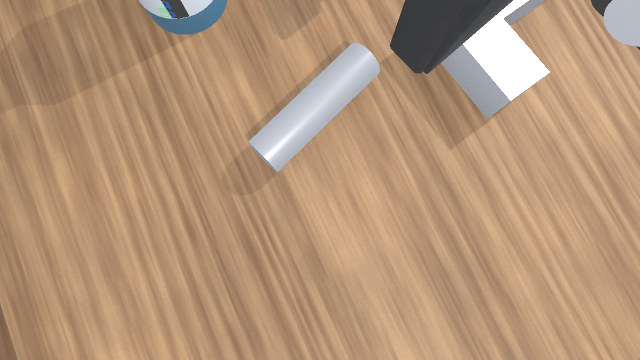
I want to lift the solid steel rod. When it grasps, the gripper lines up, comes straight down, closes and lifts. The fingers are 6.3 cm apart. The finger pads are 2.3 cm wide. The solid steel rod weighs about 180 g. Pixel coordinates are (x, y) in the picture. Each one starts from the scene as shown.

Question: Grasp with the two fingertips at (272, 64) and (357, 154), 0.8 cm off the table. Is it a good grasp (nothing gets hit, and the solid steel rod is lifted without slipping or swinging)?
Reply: Yes

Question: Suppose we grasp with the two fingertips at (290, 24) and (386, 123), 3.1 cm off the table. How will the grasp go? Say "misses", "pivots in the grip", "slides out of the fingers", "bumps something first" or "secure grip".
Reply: misses

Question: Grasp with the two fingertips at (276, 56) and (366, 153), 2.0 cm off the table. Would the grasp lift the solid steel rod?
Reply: No

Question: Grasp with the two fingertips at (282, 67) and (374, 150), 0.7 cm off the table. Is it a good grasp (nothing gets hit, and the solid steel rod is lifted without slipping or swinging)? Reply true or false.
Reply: true

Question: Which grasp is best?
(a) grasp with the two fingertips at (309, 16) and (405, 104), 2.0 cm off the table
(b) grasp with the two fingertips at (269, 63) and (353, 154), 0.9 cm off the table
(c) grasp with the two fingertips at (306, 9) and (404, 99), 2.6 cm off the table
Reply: (b)
